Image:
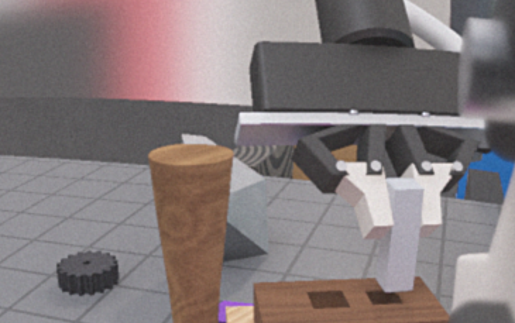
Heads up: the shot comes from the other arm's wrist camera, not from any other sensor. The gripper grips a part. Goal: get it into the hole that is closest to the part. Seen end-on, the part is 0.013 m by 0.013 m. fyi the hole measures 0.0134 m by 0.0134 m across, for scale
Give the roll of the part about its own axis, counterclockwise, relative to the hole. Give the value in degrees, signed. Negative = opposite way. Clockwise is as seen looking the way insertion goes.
+3
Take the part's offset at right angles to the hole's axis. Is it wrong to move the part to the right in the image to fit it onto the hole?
Yes
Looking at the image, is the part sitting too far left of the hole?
No
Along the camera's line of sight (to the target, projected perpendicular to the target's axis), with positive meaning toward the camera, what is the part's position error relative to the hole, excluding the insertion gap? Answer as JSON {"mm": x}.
{"mm": -3.5}
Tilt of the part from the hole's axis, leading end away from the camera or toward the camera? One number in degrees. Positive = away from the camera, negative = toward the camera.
+1
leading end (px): (393,285)
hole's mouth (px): (383,296)
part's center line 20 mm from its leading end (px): (398,245)
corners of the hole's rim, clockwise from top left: (365,290), (393,289), (402,303), (373,304)
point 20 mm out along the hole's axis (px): (387,255)
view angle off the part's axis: 63 degrees
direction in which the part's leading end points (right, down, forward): [-0.05, 0.89, 0.46]
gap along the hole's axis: 0.0044 m
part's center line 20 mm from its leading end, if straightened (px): (398,244)
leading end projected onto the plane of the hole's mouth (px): (392,294)
